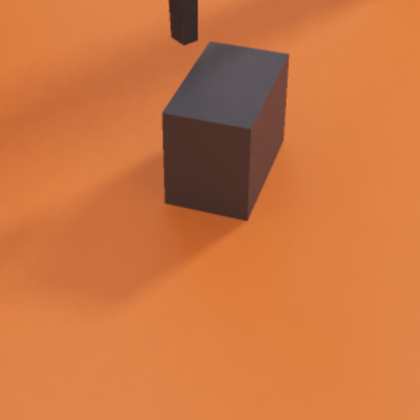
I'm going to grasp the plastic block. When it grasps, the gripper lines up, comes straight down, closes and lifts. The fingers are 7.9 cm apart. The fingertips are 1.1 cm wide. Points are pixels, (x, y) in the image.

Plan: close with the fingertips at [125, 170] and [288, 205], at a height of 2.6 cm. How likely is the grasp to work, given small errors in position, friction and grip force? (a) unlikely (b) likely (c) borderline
a
